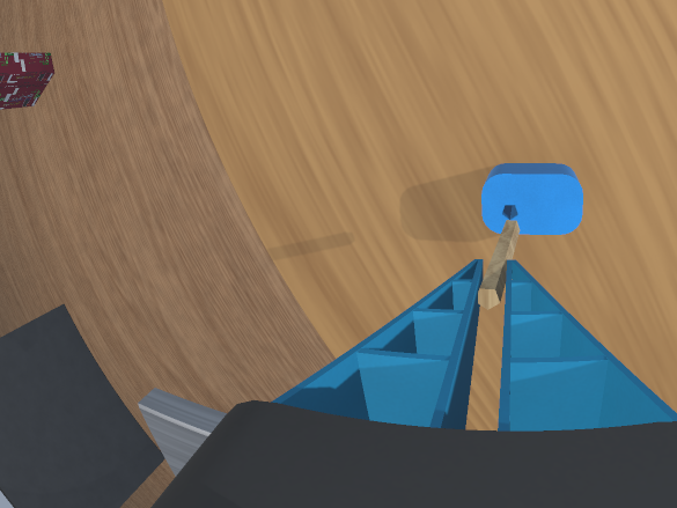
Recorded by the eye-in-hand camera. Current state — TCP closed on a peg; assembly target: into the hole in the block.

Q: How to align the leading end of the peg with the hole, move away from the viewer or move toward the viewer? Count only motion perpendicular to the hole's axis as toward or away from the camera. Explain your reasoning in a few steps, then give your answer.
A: Tip at (511, 227), hole at (509, 212)
Gap along the axis ≈ 24.0 mm
Pushed straight in, it lands at (513, 210)
Its miss has a component of 2.4 px toward the viewer
Scale that way ≈ 2.07 px/mm
Offset = 2.4 / 2.07 = 1.2 mm
Final answer: away
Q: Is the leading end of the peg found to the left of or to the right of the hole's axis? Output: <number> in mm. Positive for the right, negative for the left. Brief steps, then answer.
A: Tip at (511, 227), hole at (509, 212)
Gap along the axis ≈ 24.0 mm
Pushed straight in, it lands at (513, 210)
Its miss has a component of 3.6 px to the right
Scale that way ≈ 2.18 px/mm
Offset = 3.6 / 2.18 = 1.7 mm
Final answer: 1.7
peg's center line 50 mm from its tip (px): (494, 279)
